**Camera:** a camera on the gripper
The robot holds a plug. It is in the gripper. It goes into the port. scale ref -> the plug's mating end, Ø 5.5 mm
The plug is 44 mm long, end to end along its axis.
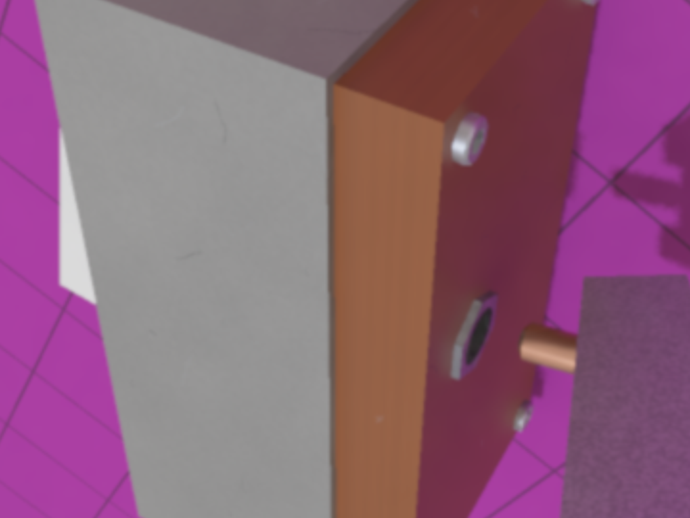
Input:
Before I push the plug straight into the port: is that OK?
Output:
Not yet. Swing the plug's back end 5° down in the image and 7° away from the camera, pivoting on its leading end. Move the plug 1.9 mm down in the image and 1.8 mm toward the camera. Then slide it straight in.
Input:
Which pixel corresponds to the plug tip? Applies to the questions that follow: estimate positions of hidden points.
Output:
(523, 339)
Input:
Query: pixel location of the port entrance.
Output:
(478, 336)
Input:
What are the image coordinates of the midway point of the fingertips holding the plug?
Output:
(633, 343)
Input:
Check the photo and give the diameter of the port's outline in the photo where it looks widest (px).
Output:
45 px
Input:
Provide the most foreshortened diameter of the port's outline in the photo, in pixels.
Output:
10 px
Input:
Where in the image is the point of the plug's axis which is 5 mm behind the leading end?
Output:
(557, 349)
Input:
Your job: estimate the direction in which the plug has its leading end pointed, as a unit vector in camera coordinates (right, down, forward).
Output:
[-0.92, -0.23, 0.33]
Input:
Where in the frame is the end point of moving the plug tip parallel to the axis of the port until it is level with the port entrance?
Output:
(486, 324)
